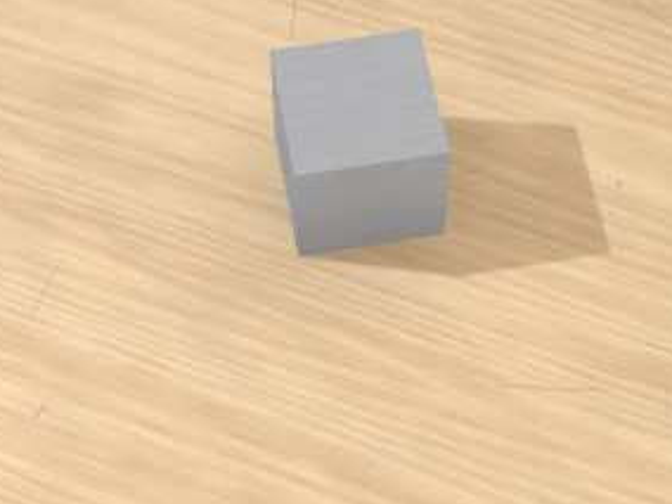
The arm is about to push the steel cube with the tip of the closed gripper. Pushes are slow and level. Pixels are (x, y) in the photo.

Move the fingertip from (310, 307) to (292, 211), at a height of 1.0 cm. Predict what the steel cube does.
It slides, and turns clockwise by about 30° (seen from above).
